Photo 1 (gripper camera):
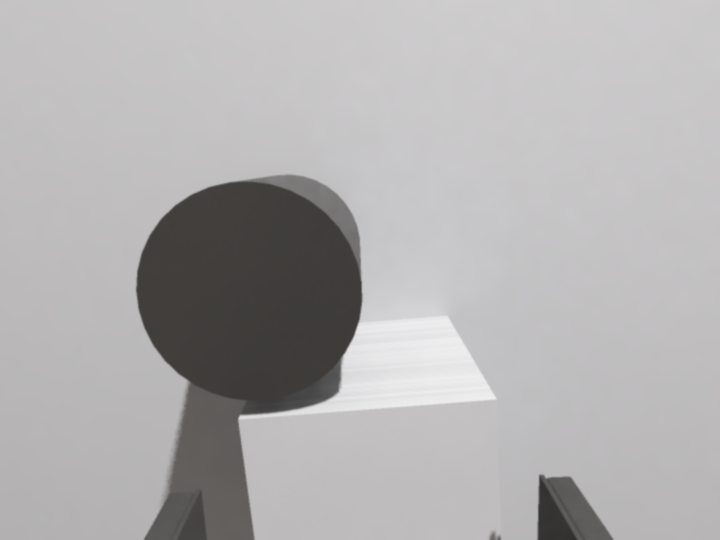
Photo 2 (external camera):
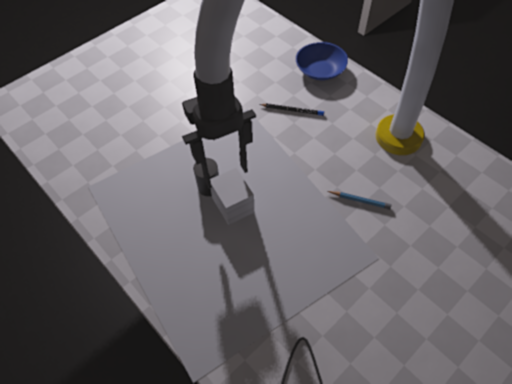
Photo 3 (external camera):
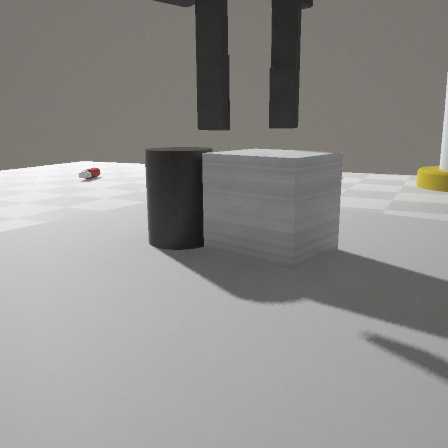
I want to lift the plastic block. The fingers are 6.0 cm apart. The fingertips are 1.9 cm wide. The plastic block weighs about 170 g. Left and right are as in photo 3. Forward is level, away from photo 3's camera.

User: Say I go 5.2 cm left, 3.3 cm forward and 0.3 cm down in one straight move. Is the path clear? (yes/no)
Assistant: yes
